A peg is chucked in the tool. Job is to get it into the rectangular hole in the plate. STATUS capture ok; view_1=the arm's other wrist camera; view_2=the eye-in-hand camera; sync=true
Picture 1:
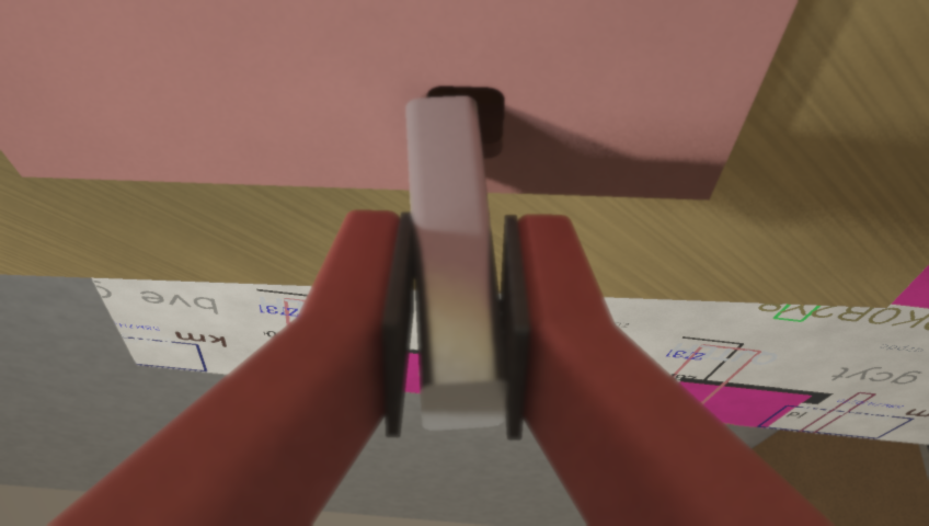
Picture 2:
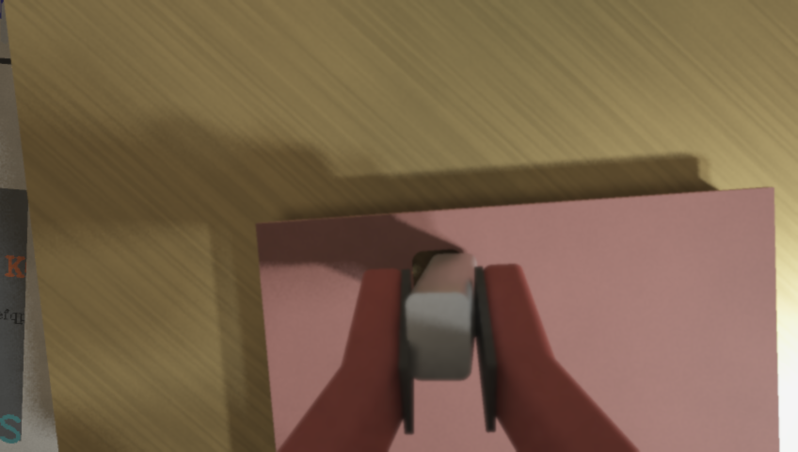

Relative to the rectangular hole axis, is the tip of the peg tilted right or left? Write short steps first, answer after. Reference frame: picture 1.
Tip at [441, 132]
30 mm back along its center line: [456, 312]
If it were straight, that would be at [426, 313]
The difference has a component of 29.6 px right
At about 7.98 px/mm, that's 29.6 / 7.98 = 3.7 mm
Its back end leans asin(3.7 / 30) = 7° that way, so its tip points left
Final answer: Left

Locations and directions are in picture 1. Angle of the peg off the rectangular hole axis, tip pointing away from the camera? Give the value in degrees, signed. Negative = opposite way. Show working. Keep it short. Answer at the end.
If it were straight, the peg would be seen about 49° from end-on
It's seen about 48° from end-on
Its back end leans 49 - 48 = 1° toward the camera, so its tip points away from the camera
Final answer: 1

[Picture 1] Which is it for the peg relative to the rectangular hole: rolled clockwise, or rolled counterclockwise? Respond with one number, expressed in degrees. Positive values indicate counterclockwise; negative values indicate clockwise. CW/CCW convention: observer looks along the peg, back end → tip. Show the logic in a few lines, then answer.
Across its tip, its midline runs from [407, 133] to [475, 130]
Matched to the rectangular hole, that would run from [407, 134] to [475, 130]
So it's rolled about 1° clockwise
Final answer: -1

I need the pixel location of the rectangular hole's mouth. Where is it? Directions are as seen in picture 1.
[465, 124]

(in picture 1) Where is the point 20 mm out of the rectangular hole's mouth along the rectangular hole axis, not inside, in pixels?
[458, 236]

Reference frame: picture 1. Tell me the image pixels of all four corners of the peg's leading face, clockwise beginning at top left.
[405, 98], [477, 95], [474, 162], [409, 165]

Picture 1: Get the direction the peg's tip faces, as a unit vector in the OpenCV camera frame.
[-0.08, -0.84, 0.53]

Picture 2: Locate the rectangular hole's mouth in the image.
[438, 284]

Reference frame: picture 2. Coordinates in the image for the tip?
[454, 285]

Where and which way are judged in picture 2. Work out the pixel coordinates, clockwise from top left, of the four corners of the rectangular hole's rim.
[411, 251], [461, 248], [466, 316], [416, 319]

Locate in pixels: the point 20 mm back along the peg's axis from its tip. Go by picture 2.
[448, 305]

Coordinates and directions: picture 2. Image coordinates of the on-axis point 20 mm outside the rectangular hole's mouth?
[443, 302]

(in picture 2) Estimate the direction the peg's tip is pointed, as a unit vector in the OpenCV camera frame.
[0.14, -0.10, 0.98]

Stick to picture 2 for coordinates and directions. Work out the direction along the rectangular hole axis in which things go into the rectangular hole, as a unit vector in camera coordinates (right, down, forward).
[0.02, -0.09, 1.00]

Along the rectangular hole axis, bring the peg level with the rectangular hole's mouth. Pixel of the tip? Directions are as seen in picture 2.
[454, 283]

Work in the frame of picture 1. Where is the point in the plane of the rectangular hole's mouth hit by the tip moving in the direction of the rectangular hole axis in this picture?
[442, 122]

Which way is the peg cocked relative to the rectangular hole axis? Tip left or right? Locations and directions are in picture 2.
Right

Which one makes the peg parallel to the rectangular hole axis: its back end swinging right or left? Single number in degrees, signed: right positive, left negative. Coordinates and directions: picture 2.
7

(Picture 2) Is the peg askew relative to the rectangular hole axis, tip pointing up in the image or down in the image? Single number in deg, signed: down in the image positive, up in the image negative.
-1
